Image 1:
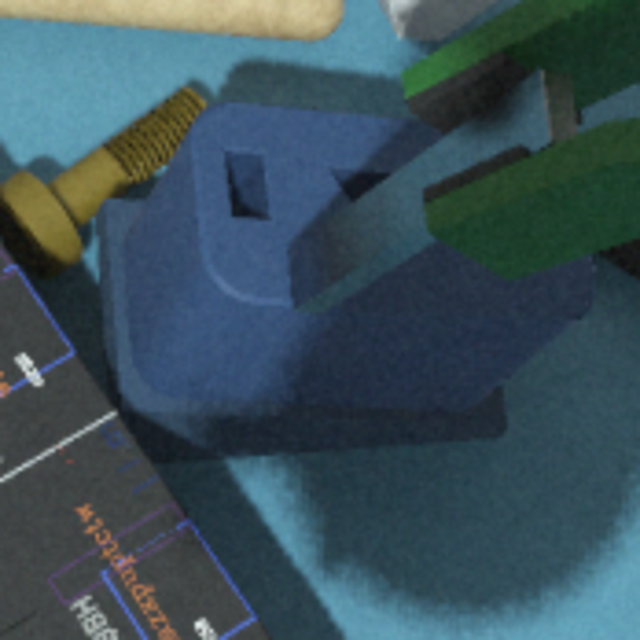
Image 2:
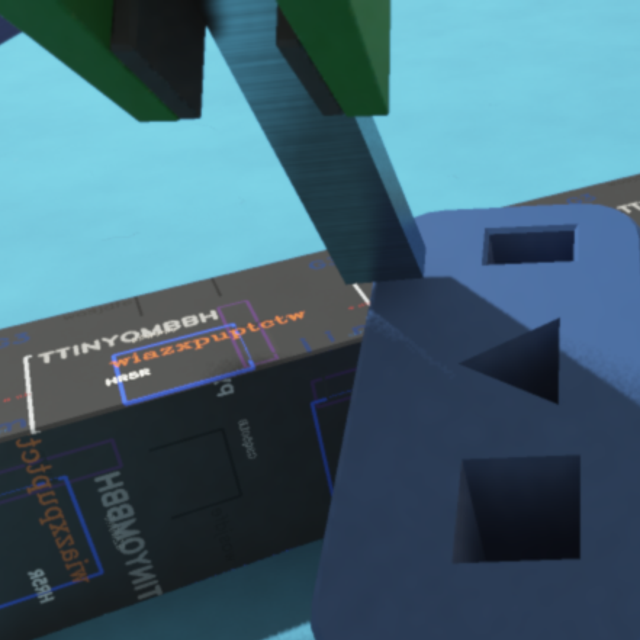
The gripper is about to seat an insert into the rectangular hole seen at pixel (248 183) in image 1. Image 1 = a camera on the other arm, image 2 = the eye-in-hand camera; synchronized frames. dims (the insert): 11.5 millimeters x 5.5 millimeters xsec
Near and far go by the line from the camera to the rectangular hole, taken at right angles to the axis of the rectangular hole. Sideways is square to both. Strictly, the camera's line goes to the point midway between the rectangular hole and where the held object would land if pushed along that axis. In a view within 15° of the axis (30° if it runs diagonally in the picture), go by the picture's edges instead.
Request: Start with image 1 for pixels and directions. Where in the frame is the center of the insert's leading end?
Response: (302, 282)
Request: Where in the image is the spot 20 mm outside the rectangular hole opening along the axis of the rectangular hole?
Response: (290, 124)
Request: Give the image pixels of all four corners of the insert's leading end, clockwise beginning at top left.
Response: (286, 250), (313, 254), (318, 315), (291, 311)
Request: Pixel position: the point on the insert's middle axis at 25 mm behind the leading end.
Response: (386, 226)
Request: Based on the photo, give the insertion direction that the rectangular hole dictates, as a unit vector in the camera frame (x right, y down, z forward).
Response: [-0.30, 0.34, 0.89]
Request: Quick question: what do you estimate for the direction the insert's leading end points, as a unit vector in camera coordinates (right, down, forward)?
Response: [-0.46, 0.27, 0.84]
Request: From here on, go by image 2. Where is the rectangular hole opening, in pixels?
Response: (530, 244)
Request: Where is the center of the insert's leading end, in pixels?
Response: (386, 267)
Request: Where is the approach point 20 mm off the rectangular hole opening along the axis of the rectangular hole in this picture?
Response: (516, 134)
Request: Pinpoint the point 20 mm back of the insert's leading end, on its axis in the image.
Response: (343, 175)
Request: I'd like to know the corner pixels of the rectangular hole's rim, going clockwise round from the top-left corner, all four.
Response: (489, 230), (574, 227), (573, 258), (486, 262)
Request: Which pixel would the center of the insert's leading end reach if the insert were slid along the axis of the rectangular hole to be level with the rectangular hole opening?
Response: (390, 281)
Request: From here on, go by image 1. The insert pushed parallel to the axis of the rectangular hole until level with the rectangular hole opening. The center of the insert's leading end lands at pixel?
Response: (296, 289)
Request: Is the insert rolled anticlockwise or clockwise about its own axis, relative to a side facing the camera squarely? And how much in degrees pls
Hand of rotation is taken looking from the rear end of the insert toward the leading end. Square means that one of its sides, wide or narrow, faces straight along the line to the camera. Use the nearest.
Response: 36° clockwise
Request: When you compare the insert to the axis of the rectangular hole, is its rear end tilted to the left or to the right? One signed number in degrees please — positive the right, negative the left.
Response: +10
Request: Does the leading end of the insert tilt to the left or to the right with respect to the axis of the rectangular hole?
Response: Left
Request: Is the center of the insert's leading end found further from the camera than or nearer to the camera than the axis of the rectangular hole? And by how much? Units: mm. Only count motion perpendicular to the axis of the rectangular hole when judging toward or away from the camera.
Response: 12 mm nearer
